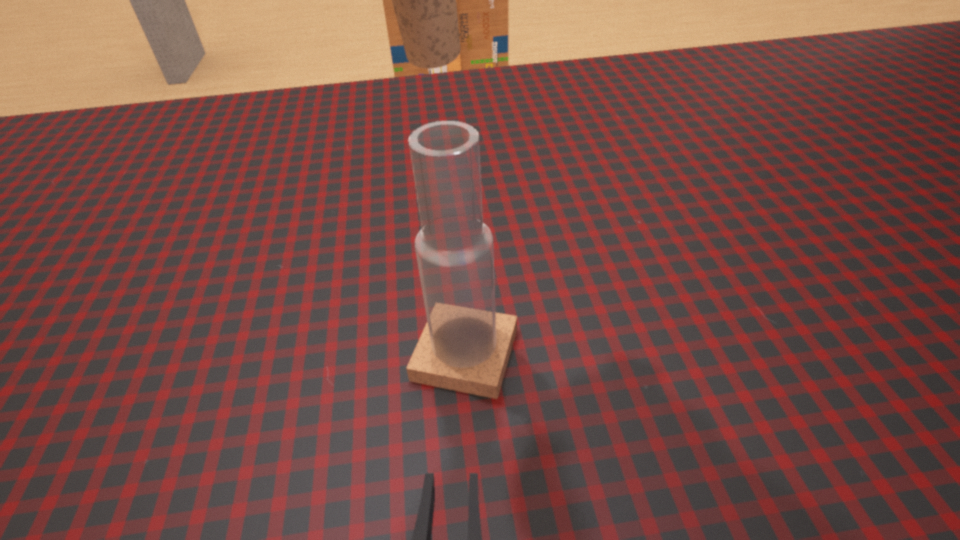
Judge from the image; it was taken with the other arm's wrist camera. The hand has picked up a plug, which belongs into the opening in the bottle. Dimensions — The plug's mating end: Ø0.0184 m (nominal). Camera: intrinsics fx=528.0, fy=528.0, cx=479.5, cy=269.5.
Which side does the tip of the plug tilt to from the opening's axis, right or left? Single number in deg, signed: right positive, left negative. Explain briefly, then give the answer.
Tip at [433, 51]
10 mm back along its center line: [428, 21]
If it were straight, that would be at [430, 17]
The difference has a component of 2.3 px left
At about 3.37 px/mm, that's 2.3 / 3.37 = 0.7 mm
Its upper end leans asin(0.7 / 10) = 4° that way, so its tip points right
=> 4
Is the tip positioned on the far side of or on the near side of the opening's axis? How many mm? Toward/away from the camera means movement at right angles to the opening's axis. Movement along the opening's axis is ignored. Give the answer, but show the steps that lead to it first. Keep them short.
Tip at [433, 51], opening at [443, 136]
Gap along the axis ≈ 29.8 mm
Pushed straight in, it lands at [442, 138]
Its miss has a component of 1.1 px to the near side
Scale that way ≈ 1.4 px/mm
Offset = 1.1 / 1.4 = 0.8 mm
=> near side, 0.8 mm
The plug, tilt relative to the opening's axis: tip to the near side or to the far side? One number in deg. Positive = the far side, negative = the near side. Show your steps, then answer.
If it were straight, the plug would be seen about 70° from end-on
It's seen about 57° from end-on
Its upper end leans 70 - 57 = 13° to the near side, so its tip points to the far side
=> 13
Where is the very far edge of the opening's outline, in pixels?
[442, 124]
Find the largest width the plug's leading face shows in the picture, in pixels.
55 px
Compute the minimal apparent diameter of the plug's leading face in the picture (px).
32 px
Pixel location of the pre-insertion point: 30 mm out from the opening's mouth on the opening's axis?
[434, 49]
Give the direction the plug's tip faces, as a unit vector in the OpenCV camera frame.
[0.09, 0.56, 0.83]
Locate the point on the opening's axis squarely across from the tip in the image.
[434, 50]
